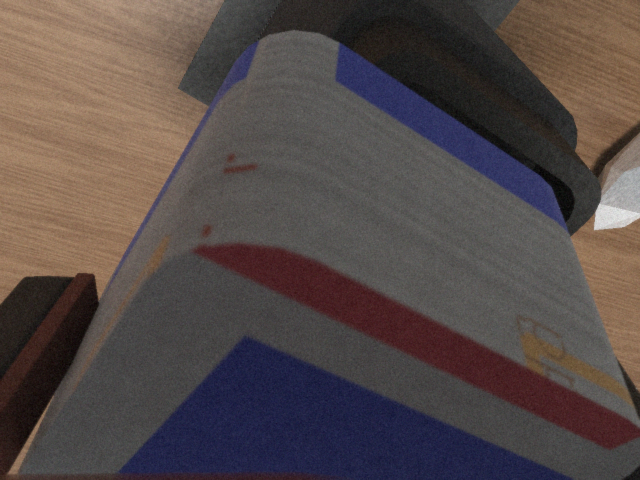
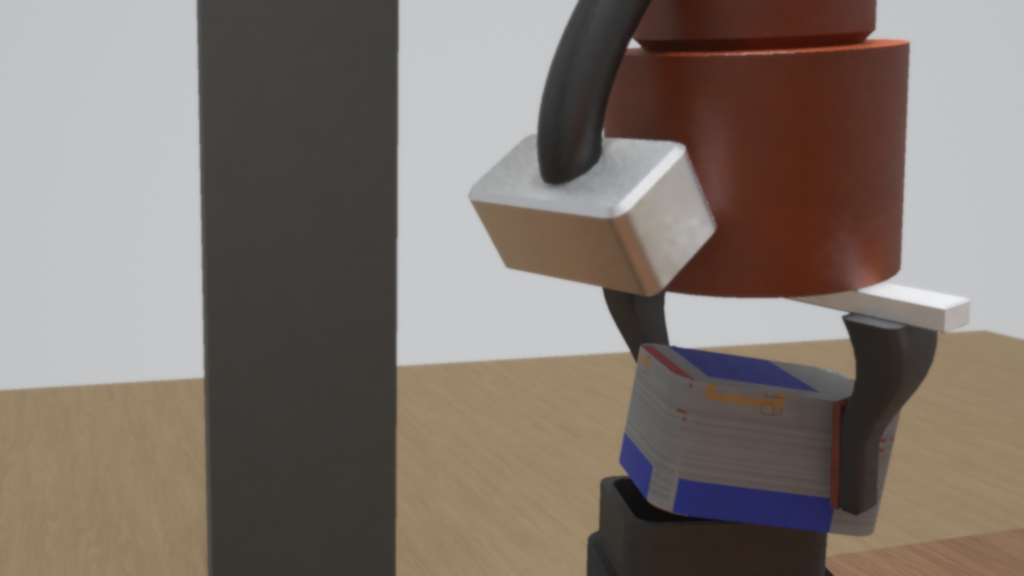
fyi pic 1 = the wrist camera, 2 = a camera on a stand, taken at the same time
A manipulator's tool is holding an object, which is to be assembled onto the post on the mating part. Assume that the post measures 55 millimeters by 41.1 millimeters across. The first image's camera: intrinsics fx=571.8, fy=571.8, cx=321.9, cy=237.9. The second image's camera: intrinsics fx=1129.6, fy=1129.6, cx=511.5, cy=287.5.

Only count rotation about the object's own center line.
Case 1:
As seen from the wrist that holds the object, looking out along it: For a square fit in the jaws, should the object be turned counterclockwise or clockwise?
Counterclockwise
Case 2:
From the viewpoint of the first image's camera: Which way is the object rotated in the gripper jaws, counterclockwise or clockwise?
Clockwise
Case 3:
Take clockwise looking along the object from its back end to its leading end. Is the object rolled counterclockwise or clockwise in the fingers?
Clockwise
